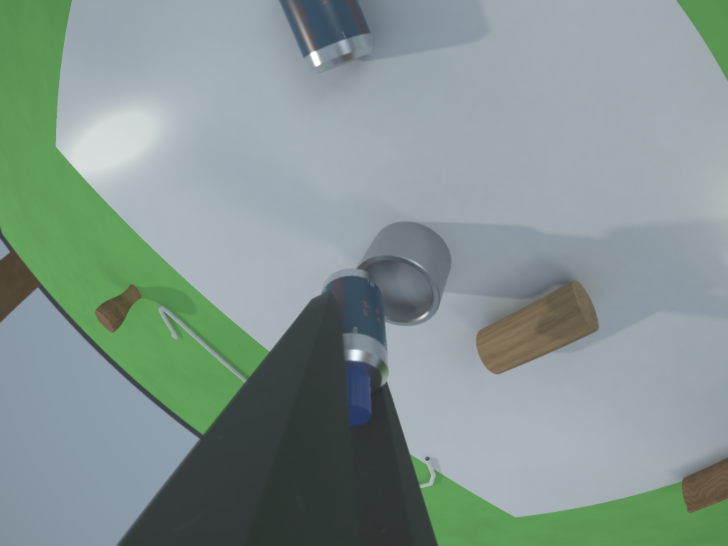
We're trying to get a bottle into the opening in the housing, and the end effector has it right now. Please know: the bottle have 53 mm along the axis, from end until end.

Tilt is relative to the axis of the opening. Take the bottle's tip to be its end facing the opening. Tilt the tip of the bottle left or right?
Right
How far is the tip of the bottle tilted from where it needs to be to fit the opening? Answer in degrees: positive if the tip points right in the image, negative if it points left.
-19°
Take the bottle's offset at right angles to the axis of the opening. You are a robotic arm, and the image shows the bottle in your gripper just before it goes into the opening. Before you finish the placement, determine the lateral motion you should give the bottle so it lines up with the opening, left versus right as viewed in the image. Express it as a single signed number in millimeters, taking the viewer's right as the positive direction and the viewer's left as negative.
+14.3 mm
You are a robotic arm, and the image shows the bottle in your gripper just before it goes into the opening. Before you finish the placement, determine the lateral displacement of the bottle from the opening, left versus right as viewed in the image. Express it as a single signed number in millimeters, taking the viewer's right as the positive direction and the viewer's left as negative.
-14.3 mm
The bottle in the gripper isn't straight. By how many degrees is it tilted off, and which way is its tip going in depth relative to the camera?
10°, tip away from the camera
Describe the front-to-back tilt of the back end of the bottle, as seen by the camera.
Leaning toward the camera
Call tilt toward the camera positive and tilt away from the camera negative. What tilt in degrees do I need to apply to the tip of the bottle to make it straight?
+10°
